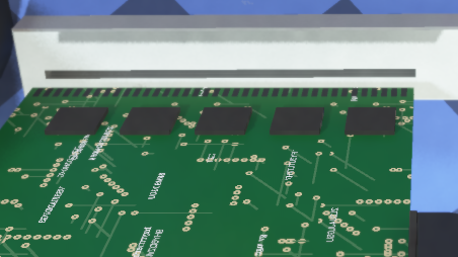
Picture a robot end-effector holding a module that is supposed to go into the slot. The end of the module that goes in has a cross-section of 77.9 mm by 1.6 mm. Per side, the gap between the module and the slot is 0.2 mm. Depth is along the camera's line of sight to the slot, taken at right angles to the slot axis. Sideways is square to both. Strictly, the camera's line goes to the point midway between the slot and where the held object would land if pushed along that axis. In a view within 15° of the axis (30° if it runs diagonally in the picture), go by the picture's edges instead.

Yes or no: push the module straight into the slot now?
Yes. It's lined up and straight, so push it straight in.
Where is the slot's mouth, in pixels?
[230, 73]
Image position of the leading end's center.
[223, 90]
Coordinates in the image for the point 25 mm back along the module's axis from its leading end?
[196, 157]
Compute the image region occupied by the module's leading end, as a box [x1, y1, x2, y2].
[41, 86, 405, 93]
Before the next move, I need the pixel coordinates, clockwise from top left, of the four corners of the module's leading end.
[41, 86], [405, 86], [405, 93], [42, 93]
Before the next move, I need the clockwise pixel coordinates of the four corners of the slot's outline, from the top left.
[50, 70], [409, 68], [409, 77], [52, 78]
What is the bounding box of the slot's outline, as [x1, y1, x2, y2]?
[50, 68, 409, 78]
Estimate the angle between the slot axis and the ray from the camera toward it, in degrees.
30
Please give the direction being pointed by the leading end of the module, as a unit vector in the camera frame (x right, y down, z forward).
[0.00, -0.39, 0.92]
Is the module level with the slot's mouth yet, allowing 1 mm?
no
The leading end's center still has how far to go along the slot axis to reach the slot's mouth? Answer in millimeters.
6.9 mm
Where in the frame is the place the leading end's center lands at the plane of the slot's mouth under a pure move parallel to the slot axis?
[230, 74]
